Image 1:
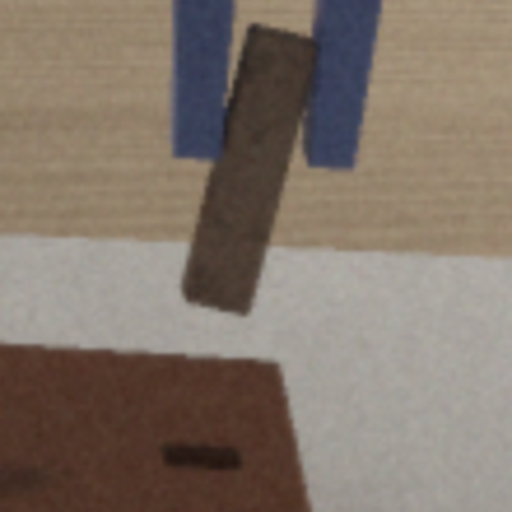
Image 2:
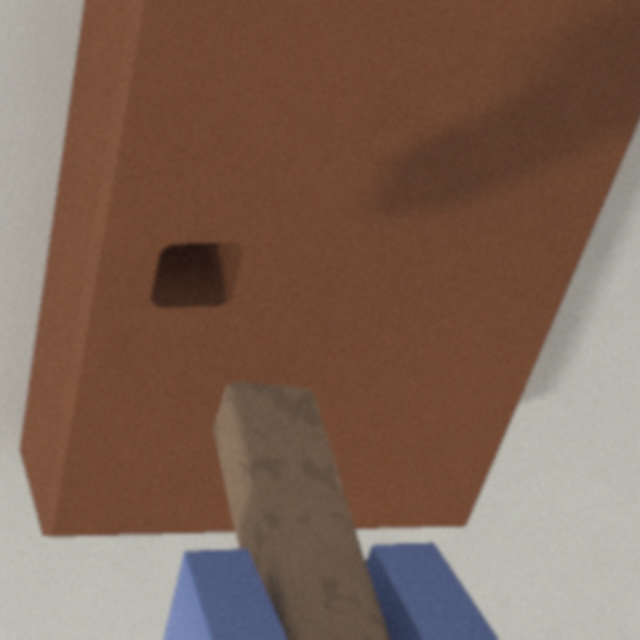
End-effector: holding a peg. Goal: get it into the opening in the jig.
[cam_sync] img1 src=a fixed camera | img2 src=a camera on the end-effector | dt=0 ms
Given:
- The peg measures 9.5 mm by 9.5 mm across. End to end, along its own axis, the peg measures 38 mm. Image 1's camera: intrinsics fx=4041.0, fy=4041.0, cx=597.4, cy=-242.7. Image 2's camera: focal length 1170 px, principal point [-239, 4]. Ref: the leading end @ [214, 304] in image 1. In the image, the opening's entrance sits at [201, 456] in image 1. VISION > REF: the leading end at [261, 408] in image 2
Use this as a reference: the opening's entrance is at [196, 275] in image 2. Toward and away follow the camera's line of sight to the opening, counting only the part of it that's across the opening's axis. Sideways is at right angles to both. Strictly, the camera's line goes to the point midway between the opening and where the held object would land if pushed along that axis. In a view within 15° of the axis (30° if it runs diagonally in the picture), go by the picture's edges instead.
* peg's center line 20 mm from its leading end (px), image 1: [250, 162]
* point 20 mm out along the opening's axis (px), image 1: [215, 314]
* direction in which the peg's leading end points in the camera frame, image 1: [-0.25, 0.97, 0.01]
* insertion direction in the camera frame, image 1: [-0.10, 0.99, 0.11]
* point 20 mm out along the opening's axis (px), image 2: [257, 394]
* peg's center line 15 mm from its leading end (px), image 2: [293, 529]
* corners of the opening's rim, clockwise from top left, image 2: [161, 243], [246, 242], [230, 306], [148, 308]
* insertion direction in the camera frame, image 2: [-0.03, -0.48, 0.88]
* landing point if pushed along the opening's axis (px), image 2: [196, 281]
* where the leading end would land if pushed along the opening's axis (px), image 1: [199, 454]

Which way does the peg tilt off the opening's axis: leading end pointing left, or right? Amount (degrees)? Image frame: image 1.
left, 9°

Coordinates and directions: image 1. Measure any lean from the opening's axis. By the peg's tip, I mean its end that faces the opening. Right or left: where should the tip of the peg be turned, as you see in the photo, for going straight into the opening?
right

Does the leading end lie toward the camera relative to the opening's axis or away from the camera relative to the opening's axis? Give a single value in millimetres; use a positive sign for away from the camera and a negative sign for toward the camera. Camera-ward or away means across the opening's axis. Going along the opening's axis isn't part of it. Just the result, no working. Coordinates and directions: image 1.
1

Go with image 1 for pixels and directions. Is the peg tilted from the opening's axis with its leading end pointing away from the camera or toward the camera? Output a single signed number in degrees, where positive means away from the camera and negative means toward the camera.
-5
